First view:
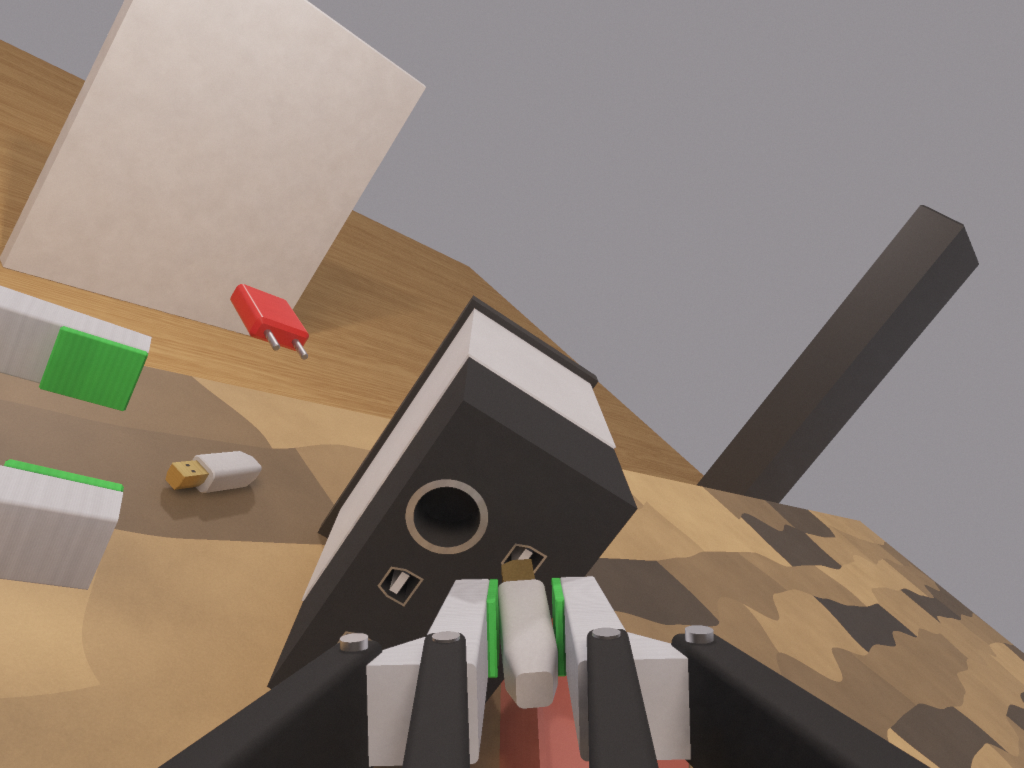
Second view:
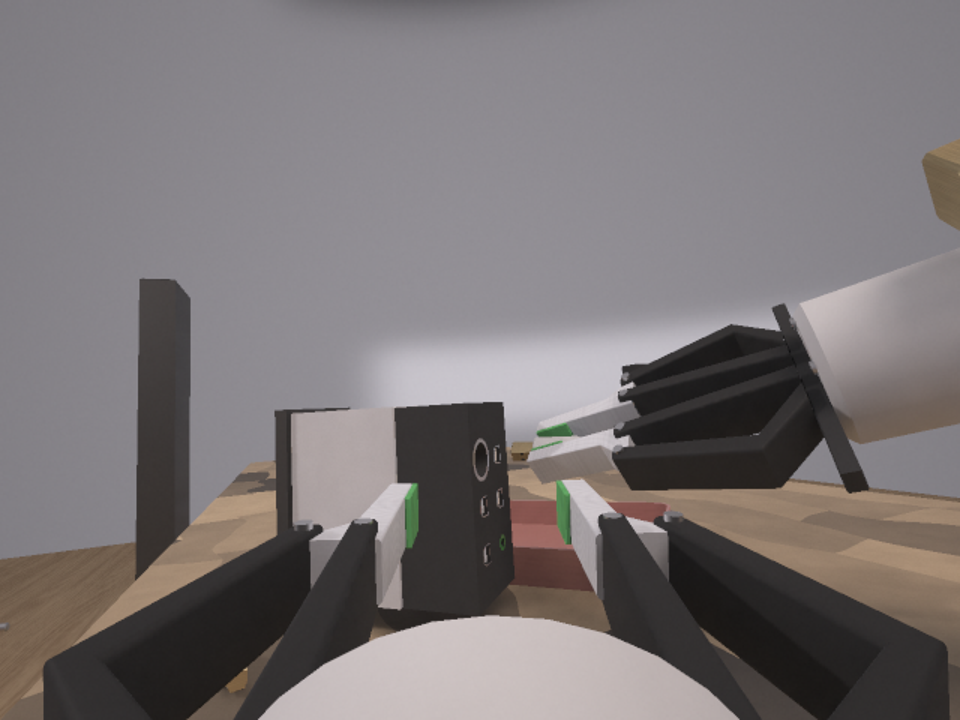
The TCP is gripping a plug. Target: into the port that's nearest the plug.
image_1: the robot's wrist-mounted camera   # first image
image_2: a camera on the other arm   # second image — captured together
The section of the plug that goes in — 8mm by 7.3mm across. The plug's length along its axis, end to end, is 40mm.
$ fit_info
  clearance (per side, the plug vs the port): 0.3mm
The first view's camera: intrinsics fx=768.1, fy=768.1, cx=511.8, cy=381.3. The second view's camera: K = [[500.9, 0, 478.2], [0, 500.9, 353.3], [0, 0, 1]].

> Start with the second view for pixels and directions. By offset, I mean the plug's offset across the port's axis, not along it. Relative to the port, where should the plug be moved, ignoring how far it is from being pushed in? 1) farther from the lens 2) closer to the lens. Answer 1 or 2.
1
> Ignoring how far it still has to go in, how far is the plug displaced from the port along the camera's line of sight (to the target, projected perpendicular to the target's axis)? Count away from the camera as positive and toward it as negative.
-3 mm
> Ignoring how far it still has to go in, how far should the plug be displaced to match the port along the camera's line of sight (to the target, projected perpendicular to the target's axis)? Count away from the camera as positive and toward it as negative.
+3 mm
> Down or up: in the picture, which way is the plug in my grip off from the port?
up
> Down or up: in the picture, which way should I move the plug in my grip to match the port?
down
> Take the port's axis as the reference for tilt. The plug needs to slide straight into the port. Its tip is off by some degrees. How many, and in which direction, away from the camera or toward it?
4 degrees, toward the camera.
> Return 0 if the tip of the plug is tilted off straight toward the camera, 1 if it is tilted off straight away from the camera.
0
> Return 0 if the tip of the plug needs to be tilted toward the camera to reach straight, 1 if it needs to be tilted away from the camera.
1
